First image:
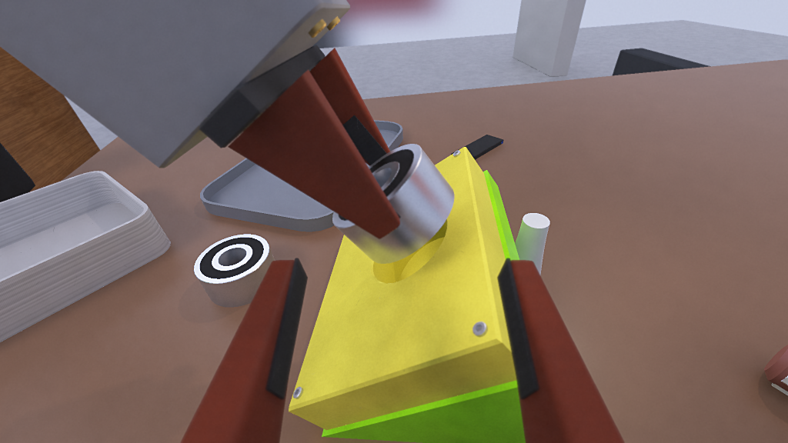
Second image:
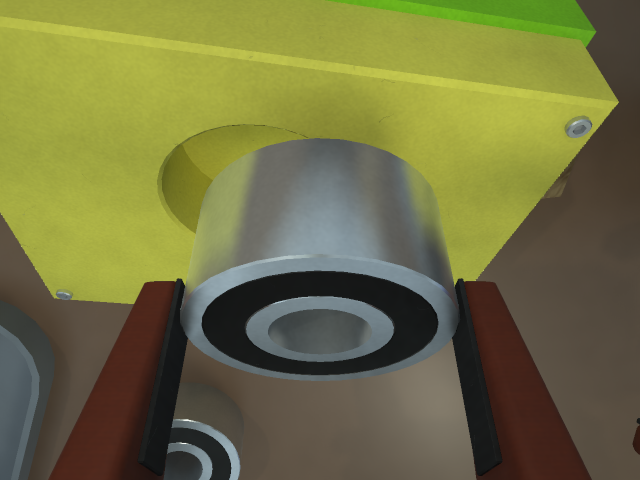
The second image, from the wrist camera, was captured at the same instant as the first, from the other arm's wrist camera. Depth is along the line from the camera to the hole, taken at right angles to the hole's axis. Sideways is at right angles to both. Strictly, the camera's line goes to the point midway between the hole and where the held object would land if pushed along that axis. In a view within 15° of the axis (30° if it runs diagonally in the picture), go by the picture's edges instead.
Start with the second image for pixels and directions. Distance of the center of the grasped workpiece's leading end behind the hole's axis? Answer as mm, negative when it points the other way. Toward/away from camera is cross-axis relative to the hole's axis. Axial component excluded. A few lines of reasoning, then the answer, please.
The second image: leading end at [320, 228], hole at [259, 202]
The first image: leading end at [408, 220], hole at [407, 243]
Let g be the gap along the axis, d the offset away from the second image's camera, and s the offset to the right in the second image
s ≈ 13.1 mm
In the second image it looks 3.5 mm out along the axis: 0.76 g + 0.65 d - 0.05 s = 3.5
In the first image it looks 7.1 mm across the axis (right is positive): -0.89 d - 0.45 s = 7.1
Solving: g = 18.0 mm, d = -14.6 mm
Final answer: -14.6
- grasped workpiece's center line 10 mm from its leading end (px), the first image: [393, 204]
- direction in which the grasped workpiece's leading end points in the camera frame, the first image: [0.61, 0.64, 0.47]
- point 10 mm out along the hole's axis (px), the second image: [255, 236]
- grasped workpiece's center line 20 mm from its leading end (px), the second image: [320, 323]
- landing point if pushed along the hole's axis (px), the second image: [320, 161]
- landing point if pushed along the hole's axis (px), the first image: [433, 247]
